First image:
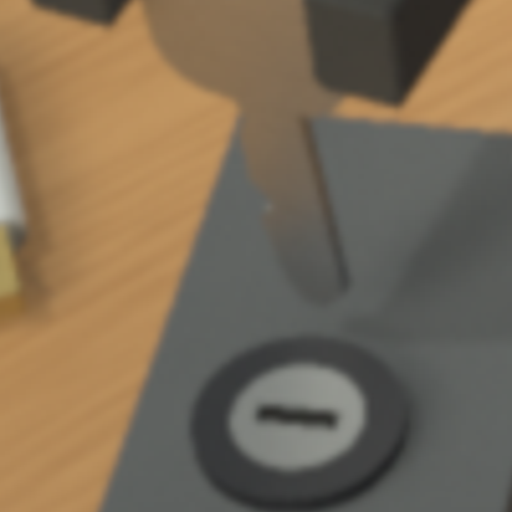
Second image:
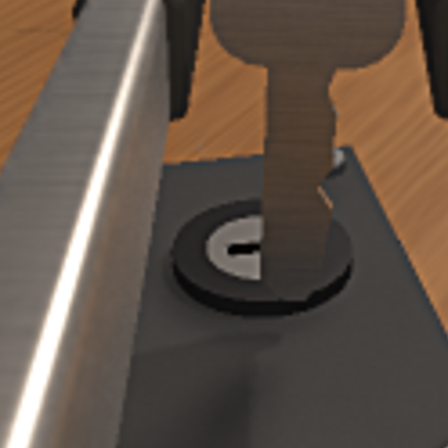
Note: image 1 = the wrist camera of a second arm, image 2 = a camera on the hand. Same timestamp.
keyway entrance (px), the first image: (297, 416)
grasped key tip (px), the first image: (318, 298)
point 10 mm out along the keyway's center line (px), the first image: (284, 354)
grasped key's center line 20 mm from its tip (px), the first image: (284, 170)
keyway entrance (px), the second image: (262, 247)
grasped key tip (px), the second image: (294, 297)
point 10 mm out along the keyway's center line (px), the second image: (262, 180)
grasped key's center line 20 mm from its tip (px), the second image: (301, 148)
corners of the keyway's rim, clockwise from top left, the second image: (225, 245), (295, 237), (299, 248), (229, 256)
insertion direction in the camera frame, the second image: [0.00, 0.94, 0.35]
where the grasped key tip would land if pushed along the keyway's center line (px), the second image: (294, 314)
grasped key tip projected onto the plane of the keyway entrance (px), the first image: (321, 314)
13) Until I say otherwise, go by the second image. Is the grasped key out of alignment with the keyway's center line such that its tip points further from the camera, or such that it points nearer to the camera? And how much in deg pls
2° nearer
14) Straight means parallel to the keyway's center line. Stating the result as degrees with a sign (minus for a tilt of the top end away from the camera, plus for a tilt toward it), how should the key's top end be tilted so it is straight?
+2°
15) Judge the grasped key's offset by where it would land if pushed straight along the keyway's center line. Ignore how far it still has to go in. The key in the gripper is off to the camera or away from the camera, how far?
To the camera, 14.4 mm.
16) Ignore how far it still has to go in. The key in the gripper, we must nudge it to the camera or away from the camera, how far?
Away from the camera, 14.4 mm.
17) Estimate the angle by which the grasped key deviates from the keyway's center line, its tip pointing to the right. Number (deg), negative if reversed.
-2
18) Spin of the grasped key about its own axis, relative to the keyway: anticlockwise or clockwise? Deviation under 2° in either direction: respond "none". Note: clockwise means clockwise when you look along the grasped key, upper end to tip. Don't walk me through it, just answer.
clockwise
